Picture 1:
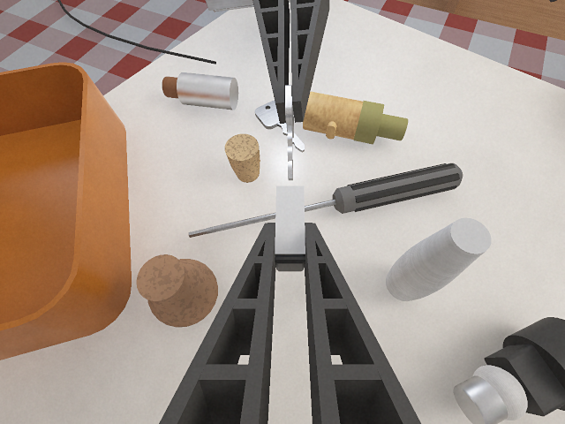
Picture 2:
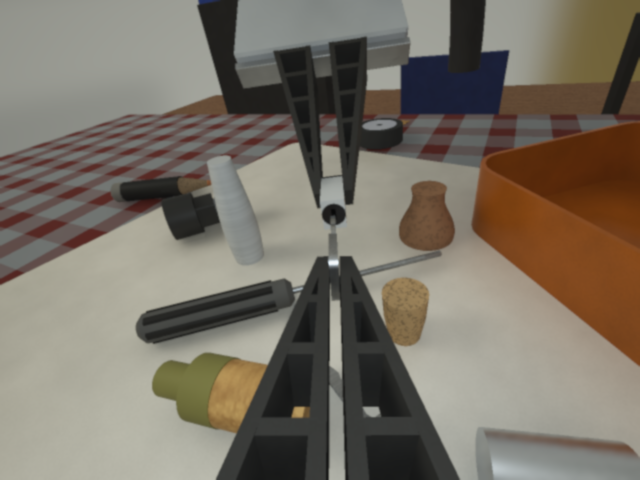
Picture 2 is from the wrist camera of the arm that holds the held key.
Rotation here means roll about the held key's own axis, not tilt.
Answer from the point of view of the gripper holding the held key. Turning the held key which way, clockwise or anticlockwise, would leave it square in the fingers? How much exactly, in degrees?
clockwise, 2.6°
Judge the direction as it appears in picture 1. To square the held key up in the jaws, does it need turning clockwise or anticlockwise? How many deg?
anticlockwise, 2.6°
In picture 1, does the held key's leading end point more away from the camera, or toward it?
toward
